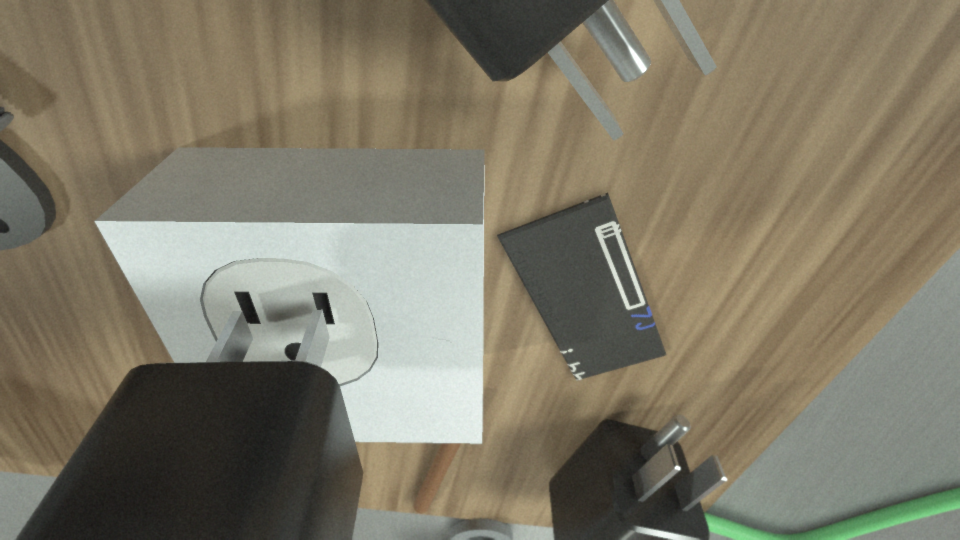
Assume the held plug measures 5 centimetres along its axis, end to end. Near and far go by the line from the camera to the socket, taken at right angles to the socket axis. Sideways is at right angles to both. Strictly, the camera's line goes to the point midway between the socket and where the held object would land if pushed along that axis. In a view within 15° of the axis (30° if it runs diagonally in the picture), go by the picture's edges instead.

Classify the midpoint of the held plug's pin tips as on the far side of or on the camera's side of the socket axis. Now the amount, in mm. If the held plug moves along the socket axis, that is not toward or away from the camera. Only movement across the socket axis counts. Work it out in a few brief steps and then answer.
Tip at (290, 344), socket at (292, 330)
Gap along the axis ≈ 2.3 mm
Pushed straight in, it lands at (294, 334)
Its miss has a component of 3.6 px away from the camera
Scale that way ≈ 3.88 px/mm
Offset = 3.6 / 3.88 = 0.9 mm
Answer: far side, 0.9 mm
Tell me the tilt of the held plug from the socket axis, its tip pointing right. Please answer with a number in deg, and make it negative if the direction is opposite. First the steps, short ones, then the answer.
Tip at (290, 344)
30 mm back along its center line: (223, 524)
If it were straight, that would be at (214, 523)
The difference has a component of 8.6 px right
At about 8.55 px/mm, that's 8.6 / 8.55 = 1.0 mm
Its tail end leans asin(1.0 / 30) = 2° that way, so its tip points left
Answer: -2
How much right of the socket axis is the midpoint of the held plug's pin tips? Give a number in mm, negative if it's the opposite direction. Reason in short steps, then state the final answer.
Tip at (290, 344), socket at (292, 330)
Gap along the axis ≈ 2.3 mm
Pushed straight in, it lands at (294, 334)
Its miss has a component of 3.2 px right
Scale that way ≈ 6.03 px/mm
Offset = 3.2 / 6.03 = 0.5 mm
Answer: 0.5
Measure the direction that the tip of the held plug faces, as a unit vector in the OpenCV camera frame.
[-0.02, -0.62, 0.78]
